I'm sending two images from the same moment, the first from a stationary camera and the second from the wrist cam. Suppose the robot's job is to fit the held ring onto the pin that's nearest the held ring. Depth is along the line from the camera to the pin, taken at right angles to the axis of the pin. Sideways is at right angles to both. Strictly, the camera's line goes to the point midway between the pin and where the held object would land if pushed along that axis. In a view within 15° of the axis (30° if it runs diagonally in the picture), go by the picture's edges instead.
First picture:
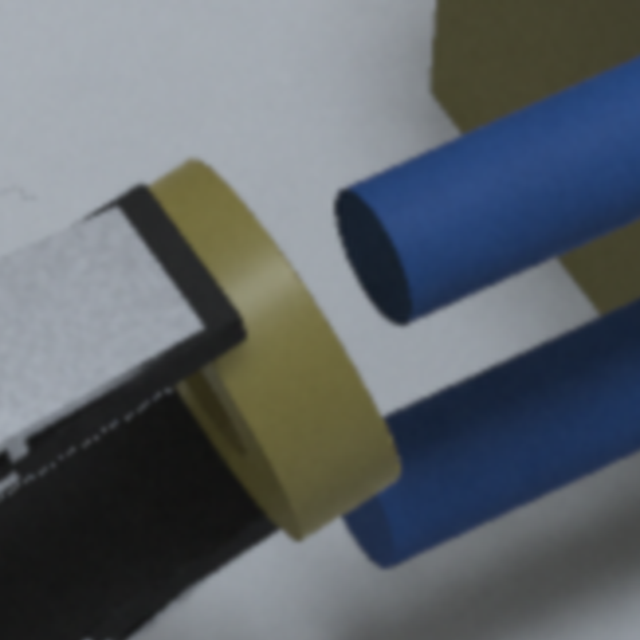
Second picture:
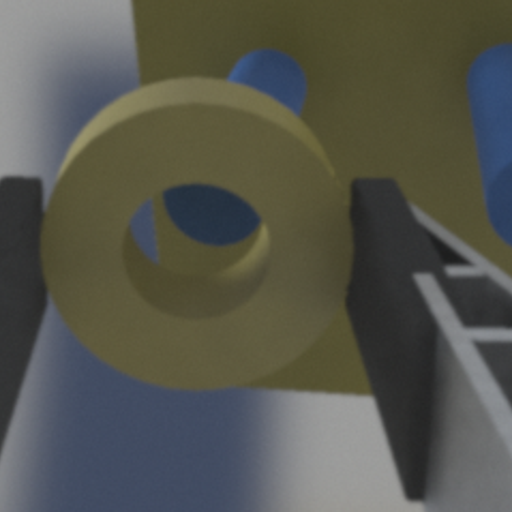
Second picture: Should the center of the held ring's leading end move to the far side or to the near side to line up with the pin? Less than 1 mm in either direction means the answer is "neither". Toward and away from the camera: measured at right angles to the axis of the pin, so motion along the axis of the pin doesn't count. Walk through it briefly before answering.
The second picture: leading end at (196, 214), pin at (213, 198)
The first picture: leading end at (294, 317), pin at (372, 257)
Let g be the gap along the axis, d the offset away from the second picture's camera, and s the offset to the right in the second picture
s ≈ -1.4 mm
In the second picture it looks 3.3 mm out along the axis: 0.46 g + 0.89 d + 0.01 s = 3.3
In the first picture it looks 11.0 mm out along the axis: 0.94 g + 0.02 d + 0.33 s = 11.0
Solving: g = 12.2 mm, d = -2.6 mm
Answer: far side

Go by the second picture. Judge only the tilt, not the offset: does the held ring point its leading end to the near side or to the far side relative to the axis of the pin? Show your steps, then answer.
Leading end at (196, 214)
10 mm back along its center line: (196, 241)
If it were straight, that would be at (181, 244)
The difference has a component of 8.0 px to the near side
At about 6.06 px/mm, that's 8.0 / 6.06 = 1.3 mm
Its tail end leans asin(1.3 / 10) = 7° that way, so its leading end points to the far side
Answer: far side

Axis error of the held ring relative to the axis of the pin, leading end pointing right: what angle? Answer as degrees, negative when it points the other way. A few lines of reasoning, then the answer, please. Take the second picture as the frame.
Leading end at (196, 214)
10 mm back along its center line: (196, 241)
If it were straight, that would be at (181, 244)
The difference has a component of 12.6 px right
At about 6.98 px/mm, that's 12.6 / 6.98 = 1.8 mm
Its tail end leans asin(1.8 / 10) = 10° that way, so its leading end points left
Answer: -10
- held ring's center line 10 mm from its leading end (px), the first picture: (222, 363)
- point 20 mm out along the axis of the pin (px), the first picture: (223, 324)
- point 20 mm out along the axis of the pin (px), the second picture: (185, 255)
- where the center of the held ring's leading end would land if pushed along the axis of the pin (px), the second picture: (212, 182)
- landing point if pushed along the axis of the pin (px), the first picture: (385, 276)

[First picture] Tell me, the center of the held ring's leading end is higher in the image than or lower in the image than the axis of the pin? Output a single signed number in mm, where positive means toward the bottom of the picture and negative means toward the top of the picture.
2.6

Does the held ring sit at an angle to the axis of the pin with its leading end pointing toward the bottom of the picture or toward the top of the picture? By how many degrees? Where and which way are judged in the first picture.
8 degrees up

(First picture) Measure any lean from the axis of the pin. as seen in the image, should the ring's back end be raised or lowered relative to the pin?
it should be raised.

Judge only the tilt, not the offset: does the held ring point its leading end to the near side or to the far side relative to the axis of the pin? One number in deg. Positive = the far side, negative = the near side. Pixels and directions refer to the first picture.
-10

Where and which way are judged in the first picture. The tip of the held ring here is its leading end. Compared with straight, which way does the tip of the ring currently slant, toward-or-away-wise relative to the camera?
Toward the camera
